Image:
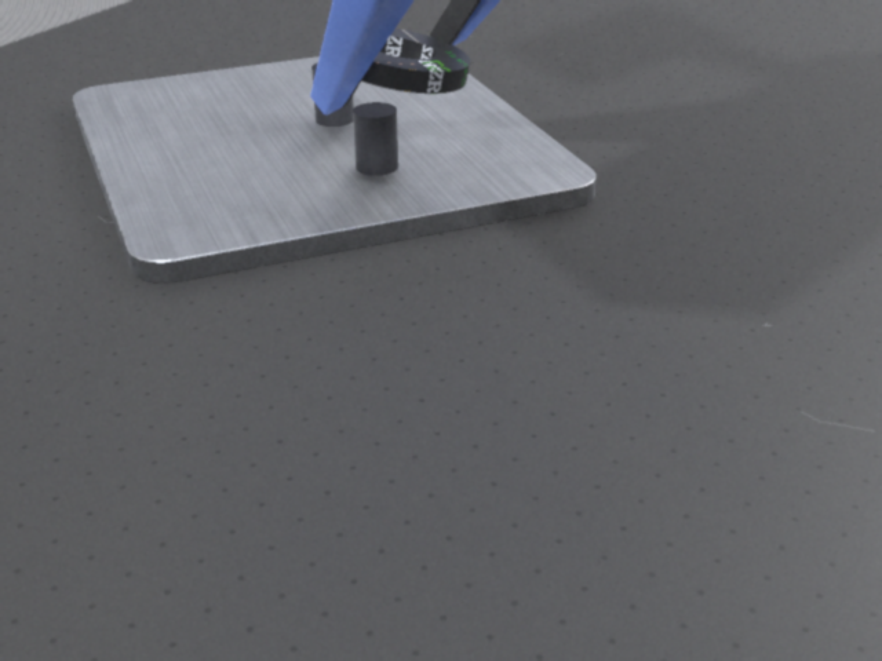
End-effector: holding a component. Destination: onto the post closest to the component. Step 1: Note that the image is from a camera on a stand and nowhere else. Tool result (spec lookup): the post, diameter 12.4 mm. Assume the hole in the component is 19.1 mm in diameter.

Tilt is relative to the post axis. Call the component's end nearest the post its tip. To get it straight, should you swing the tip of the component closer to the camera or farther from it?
farther

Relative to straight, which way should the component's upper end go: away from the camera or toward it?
Its upper end should go toward the camera.

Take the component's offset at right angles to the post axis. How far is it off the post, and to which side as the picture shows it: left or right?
6.4 mm to the right

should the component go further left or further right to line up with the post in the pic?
further left

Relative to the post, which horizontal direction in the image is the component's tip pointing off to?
Left

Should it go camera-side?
No.

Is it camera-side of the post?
Yes.

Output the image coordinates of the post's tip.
(374, 109)

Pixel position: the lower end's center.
(396, 69)

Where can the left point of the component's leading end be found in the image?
(326, 57)

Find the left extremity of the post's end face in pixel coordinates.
(352, 110)

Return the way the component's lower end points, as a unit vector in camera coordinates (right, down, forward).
[-0.19, 0.86, 0.47]

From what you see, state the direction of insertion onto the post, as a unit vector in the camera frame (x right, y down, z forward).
[0.01, 0.86, 0.52]

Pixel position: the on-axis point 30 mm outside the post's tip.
(370, 2)

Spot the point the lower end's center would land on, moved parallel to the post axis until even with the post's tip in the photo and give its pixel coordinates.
(398, 119)

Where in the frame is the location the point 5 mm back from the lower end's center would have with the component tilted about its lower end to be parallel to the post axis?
(396, 51)
